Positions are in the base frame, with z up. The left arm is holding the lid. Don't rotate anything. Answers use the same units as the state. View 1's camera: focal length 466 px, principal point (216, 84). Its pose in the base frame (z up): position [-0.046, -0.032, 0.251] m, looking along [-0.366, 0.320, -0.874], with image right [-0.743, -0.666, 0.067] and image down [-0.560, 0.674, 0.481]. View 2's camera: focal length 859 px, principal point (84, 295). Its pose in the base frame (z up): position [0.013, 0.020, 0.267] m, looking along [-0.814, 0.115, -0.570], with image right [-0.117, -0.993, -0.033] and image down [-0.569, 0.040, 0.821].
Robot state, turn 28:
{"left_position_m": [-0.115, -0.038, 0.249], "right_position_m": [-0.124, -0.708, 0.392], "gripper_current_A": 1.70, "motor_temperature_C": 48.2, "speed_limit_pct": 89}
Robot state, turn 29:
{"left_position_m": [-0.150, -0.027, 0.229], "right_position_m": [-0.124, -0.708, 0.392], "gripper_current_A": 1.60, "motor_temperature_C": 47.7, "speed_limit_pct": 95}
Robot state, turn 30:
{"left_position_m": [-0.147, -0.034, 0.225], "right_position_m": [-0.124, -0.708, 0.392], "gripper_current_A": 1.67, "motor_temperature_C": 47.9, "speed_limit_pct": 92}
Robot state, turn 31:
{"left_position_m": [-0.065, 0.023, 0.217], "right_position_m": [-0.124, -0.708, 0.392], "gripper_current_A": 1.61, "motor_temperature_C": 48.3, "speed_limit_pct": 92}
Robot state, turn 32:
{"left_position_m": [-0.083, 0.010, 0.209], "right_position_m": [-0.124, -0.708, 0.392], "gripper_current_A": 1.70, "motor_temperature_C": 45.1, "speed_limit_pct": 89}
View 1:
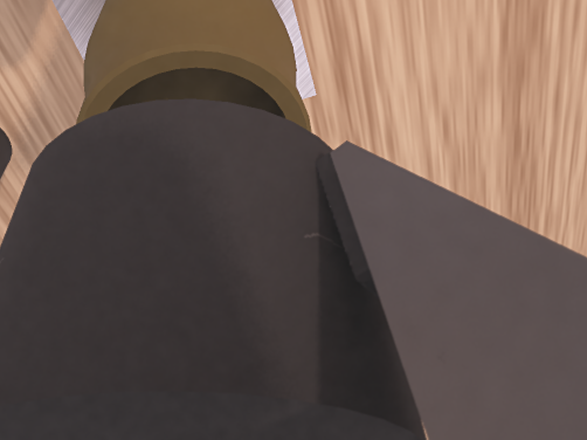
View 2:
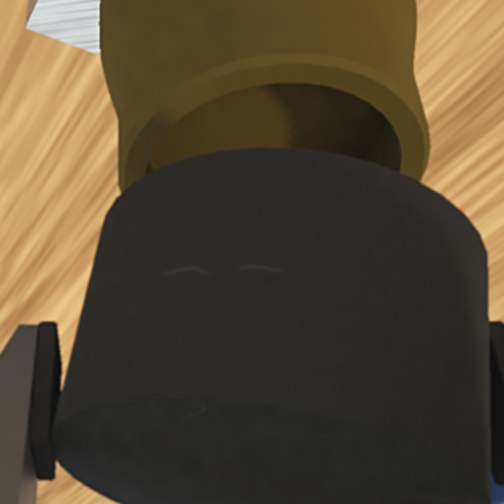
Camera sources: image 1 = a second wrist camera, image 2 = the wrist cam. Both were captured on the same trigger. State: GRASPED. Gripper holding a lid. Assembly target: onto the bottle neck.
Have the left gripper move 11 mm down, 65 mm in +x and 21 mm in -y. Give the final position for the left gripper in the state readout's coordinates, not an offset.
[-0.018, -0.011, 0.198]
